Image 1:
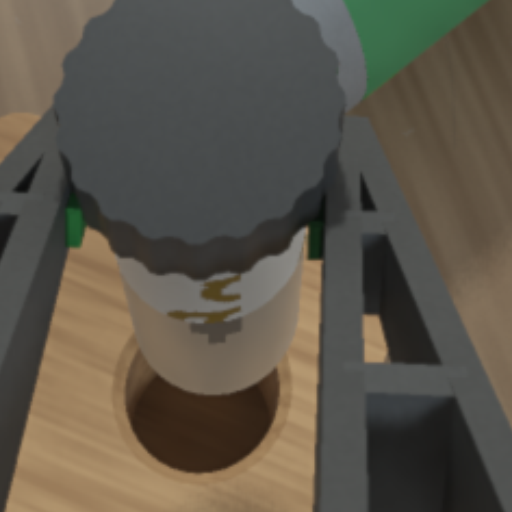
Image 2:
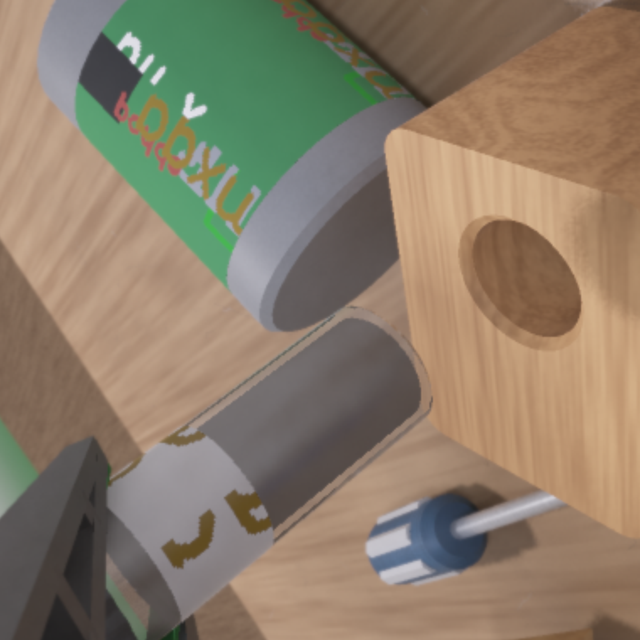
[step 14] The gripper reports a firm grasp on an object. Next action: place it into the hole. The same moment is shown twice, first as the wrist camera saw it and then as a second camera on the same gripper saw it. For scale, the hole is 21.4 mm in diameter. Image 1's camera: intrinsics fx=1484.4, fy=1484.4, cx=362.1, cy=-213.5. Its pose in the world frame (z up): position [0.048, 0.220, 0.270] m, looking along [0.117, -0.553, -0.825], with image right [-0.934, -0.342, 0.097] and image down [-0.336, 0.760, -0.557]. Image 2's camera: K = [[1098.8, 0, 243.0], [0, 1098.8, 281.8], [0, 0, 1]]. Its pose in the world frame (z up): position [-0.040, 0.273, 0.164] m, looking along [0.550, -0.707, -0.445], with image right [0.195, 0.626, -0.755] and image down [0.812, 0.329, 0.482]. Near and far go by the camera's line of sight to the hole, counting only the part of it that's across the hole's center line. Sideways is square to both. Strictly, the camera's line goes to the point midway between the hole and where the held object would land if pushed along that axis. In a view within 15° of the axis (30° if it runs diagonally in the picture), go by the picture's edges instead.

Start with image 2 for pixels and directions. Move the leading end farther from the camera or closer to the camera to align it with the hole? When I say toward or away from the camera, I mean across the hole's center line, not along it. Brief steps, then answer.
Leading end at (385, 360), hole at (518, 284)
Gap along the axis ≈ 26.3 mm
Pushed straight in, it lands at (499, 276)
Its miss has a component of 10.3 px farther from the camera
Scale that way ≈ 3.89 px/mm
Offset = 10.3 / 3.89 = 2.6 mm
Answer: closer

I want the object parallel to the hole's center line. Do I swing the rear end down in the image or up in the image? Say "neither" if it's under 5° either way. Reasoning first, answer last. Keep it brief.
Leading end at (385, 360)
50 mm back along its center line: (121, 568)
If it were straight, that would be at (117, 558)
The difference has a component of 10.4 px down in the image
At about 7.73 px/mm, that's 10.4 / 7.73 = 1.3 mm
Its rear end leans asin(1.3 / 50) = 1° that way, so its leading end points up in the image
Answer: neither

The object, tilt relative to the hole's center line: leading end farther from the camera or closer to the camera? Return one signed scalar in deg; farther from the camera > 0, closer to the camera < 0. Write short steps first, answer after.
If it were straight, the object would be seen about 60° from end-on
It's seen about 62° from end-on
Its rear end leans 62 - 60 = 2° farther from the camera, so its leading end points closer to the camera
Answer: -2

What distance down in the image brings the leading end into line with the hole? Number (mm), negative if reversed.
2.7

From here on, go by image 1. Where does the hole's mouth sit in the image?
(202, 387)

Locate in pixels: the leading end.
(216, 309)

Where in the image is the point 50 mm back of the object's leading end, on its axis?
(205, 163)

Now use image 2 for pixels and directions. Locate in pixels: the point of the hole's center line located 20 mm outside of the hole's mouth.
(432, 348)

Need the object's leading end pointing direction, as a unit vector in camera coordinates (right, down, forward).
[0.75, -0.51, 0.42]

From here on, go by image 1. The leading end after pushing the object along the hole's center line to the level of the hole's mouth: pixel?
(213, 360)

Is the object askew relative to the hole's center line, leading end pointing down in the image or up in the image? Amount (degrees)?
down, 1°
